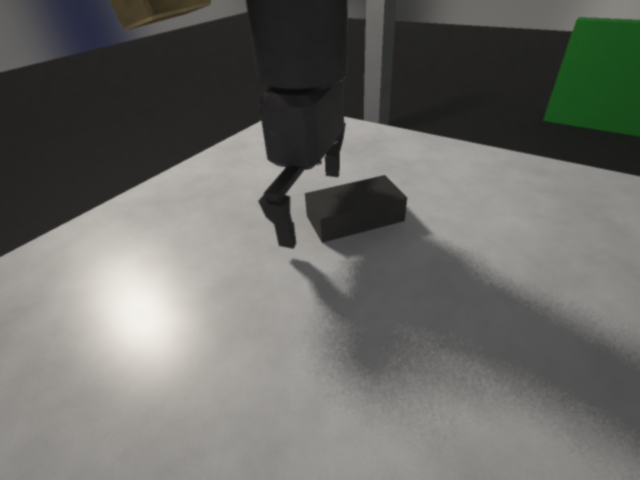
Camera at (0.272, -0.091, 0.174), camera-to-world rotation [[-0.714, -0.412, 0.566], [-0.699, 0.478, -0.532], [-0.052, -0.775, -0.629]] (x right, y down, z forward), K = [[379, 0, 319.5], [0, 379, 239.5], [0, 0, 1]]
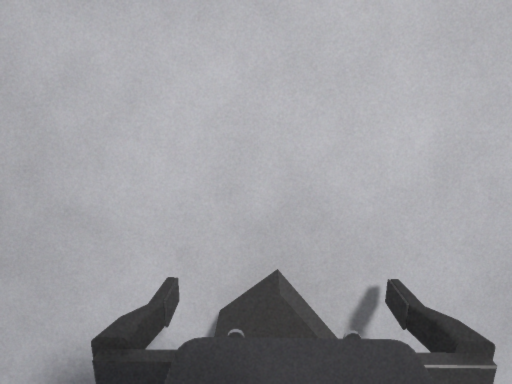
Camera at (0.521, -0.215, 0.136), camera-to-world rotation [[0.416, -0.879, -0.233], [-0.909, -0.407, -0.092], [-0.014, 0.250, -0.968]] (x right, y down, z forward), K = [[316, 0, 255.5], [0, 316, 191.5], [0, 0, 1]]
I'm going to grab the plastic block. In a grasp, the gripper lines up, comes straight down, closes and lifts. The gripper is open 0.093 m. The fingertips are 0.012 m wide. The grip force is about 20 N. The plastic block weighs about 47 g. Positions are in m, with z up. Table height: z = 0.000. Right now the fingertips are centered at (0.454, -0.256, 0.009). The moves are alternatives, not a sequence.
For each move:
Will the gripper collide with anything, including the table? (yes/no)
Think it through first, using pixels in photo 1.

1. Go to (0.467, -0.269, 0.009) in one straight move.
Path of the gripper's tip: (312, 206) to (312, 193)
Height above the table: 0.009 m to 0.009 m
Nothing is in the way.
Answer: no

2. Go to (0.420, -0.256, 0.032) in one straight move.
Path of the gripper's tip: (312, 206) to (345, 197)
Height above the table: 0.009 m to 0.032 m
Nothing is in the way.
Answer: no

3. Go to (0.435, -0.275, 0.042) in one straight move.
Path of the gripper's tip: (312, 206) to (346, 167)
Height above the table: 0.009 m to 0.042 m
Nothing is in the way.
Answer: no
